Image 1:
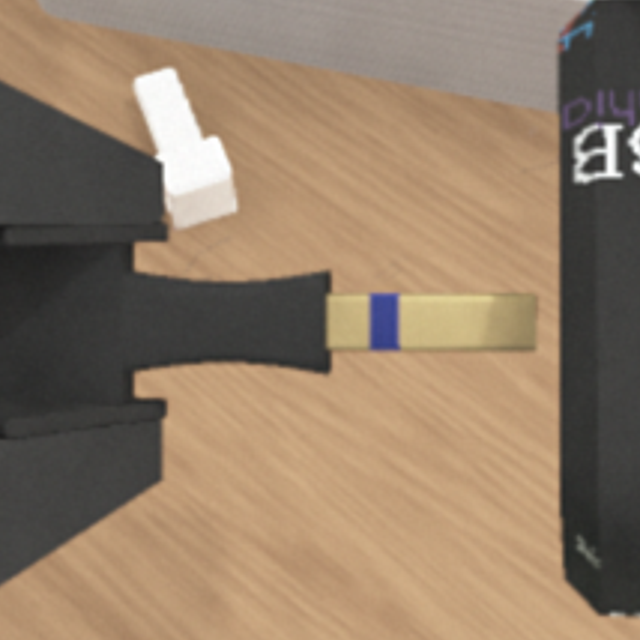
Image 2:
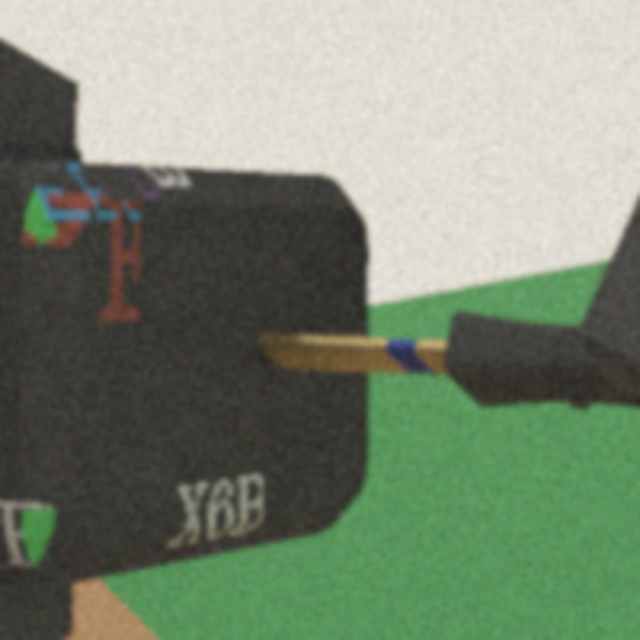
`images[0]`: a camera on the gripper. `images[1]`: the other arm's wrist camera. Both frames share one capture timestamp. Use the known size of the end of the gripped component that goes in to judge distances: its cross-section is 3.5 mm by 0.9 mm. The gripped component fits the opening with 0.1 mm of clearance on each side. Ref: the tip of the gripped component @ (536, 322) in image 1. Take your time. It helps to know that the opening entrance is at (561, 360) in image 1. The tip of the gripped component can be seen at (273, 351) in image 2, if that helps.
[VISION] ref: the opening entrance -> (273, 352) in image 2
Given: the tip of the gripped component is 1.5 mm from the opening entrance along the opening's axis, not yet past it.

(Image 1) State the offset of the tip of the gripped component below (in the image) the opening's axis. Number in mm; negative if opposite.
-2

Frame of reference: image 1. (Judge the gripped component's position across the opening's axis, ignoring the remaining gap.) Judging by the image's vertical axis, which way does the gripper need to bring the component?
Down

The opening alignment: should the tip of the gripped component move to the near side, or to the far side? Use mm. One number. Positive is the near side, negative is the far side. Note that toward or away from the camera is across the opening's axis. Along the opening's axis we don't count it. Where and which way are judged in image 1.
1

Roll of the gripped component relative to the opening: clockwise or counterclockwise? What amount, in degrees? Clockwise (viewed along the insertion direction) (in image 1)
Clockwise, 25°
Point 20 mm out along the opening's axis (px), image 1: (234, 358)
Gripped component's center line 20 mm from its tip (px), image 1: (212, 321)
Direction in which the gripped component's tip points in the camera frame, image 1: [0.99, -0.01, -0.16]
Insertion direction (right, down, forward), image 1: [0.99, -0.01, -0.16]
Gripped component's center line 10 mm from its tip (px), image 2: (427, 358)
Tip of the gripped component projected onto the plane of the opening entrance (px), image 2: (251, 350)
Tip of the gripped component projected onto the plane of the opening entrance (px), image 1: (561, 322)
